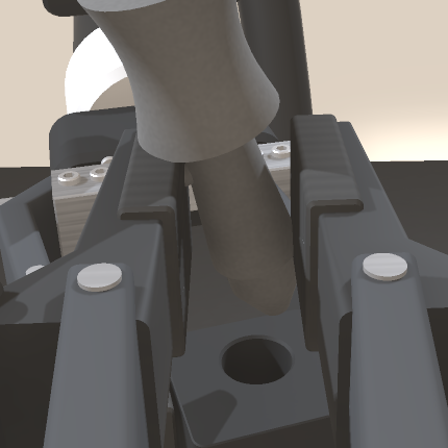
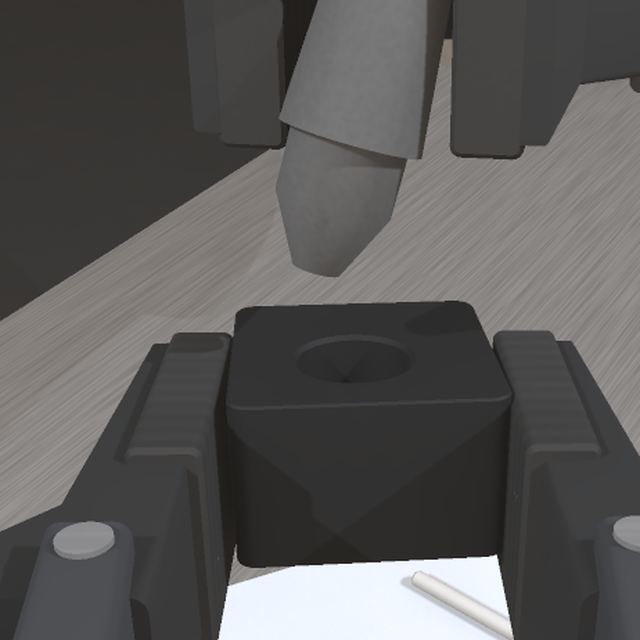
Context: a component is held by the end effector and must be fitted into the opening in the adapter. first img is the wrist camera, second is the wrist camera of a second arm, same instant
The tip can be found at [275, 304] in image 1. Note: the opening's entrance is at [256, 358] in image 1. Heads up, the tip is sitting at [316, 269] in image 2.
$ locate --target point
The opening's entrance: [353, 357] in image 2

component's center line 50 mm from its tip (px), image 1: [186, 58]
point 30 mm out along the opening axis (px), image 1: [252, 211]
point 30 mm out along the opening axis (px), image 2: [349, 72]
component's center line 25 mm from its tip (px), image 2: [380, 23]
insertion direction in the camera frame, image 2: [0.00, 0.90, 0.44]
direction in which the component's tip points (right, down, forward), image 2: [-0.27, 0.91, 0.31]
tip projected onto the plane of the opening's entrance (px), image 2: [318, 360]
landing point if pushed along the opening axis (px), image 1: [276, 352]
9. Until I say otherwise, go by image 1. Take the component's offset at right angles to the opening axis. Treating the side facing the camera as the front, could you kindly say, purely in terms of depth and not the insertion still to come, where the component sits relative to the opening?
Behind it
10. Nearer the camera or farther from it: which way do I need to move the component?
Nearer the camera.
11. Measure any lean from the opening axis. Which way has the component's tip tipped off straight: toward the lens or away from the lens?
Away from the lens, by 10°.
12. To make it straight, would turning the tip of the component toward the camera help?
Yes
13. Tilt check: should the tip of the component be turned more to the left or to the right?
left
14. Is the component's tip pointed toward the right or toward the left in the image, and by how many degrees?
Toward the right, 14°
